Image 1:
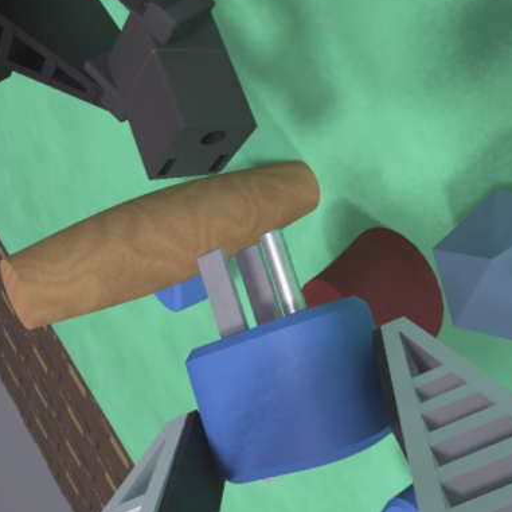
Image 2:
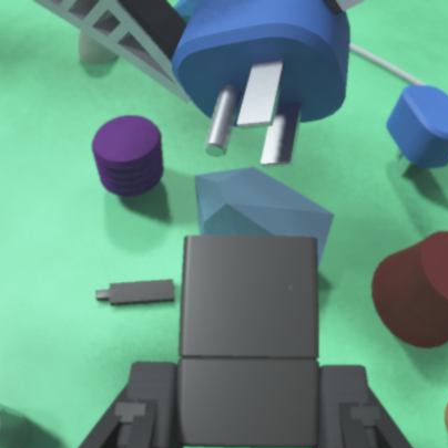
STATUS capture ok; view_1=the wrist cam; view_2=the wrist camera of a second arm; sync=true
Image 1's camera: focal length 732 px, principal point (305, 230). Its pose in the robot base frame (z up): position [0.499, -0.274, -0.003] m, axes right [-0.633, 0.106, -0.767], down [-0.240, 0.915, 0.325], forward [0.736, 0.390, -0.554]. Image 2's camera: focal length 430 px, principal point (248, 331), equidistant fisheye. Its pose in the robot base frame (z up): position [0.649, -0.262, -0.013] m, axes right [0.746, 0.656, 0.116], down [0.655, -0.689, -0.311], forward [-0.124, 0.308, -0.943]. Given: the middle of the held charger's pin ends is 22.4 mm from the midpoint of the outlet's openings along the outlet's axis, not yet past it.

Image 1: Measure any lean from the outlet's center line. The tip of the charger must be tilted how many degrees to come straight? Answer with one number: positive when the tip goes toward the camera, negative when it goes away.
-9°

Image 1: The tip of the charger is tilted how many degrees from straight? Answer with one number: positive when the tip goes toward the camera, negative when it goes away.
+9°

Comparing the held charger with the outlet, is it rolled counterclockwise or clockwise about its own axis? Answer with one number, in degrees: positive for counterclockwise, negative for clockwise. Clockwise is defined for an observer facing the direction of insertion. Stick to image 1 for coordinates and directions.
-22

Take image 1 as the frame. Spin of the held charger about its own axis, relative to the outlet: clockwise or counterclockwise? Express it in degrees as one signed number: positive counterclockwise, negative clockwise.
-22

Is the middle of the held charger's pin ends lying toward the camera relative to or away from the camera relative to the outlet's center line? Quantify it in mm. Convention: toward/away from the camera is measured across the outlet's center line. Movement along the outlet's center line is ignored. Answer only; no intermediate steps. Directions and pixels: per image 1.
toward, 0.9 mm

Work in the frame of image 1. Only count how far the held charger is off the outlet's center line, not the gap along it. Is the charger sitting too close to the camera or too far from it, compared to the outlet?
Too close

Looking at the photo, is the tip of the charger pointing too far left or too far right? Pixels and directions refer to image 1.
It's pointing too far right.
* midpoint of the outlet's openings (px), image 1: (202, 152)
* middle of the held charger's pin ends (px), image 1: (247, 241)
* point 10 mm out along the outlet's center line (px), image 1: (217, 193)
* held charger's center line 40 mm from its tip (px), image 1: (308, 433)
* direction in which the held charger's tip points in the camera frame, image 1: [-0.31, -0.94, 0.13]
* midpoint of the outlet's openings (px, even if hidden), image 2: (250, 254)
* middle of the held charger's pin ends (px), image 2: (241, 149)
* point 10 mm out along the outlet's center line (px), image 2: (251, 202)
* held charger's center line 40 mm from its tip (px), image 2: (272, 26)
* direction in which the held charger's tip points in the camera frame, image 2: [-0.18, 0.97, -0.19]
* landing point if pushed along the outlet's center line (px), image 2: (238, 257)
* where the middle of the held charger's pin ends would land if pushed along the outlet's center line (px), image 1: (211, 147)

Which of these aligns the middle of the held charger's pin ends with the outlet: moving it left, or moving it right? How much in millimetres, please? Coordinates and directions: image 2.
right, 2.0 mm
